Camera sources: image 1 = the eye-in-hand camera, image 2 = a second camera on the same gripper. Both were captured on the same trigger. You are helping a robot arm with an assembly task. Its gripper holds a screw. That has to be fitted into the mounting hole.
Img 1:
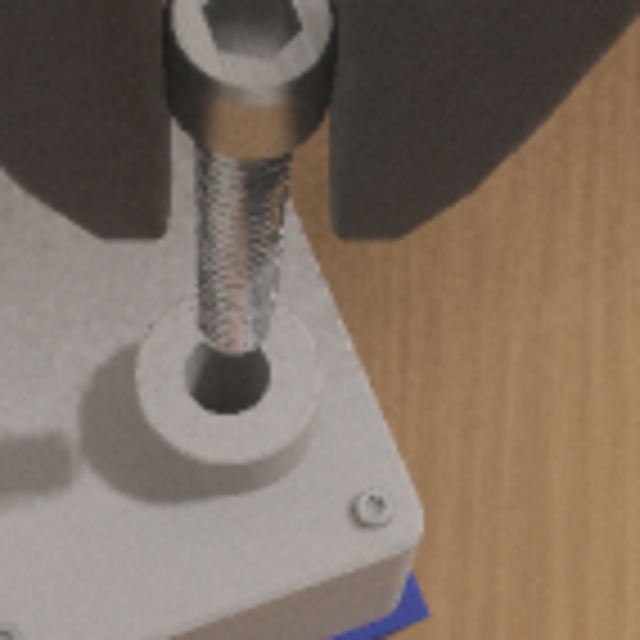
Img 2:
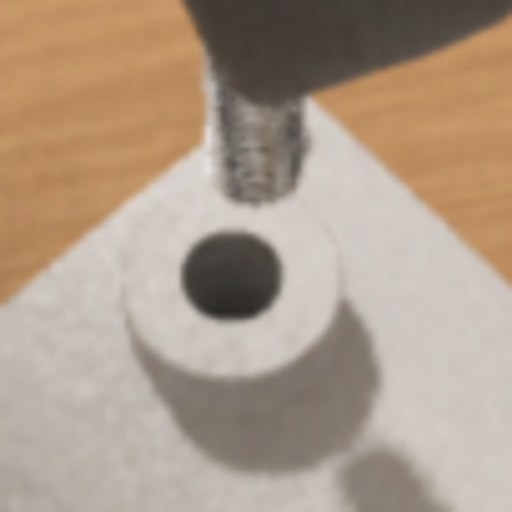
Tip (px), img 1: (232, 318)
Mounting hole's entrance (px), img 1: (227, 374)
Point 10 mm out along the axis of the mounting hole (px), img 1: (225, 327)
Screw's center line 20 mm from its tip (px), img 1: (240, 192)
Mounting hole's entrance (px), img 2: (232, 275)
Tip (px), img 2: (256, 170)
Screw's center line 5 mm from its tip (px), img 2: (255, 138)
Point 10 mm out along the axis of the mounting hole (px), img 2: (231, 225)
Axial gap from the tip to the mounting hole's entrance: 16.4 mm
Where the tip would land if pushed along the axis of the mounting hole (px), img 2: (255, 258)
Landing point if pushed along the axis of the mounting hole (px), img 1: (234, 396)
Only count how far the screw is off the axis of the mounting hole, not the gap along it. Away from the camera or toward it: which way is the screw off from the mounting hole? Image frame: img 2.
away
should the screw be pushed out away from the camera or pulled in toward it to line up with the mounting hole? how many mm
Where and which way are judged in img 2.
pulled in toward the camera, 1.7 mm
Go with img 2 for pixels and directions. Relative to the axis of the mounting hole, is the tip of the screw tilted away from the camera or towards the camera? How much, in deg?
3° towards
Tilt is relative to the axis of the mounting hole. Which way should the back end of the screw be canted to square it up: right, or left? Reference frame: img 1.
It should be canted left.
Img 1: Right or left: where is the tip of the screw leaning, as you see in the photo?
left
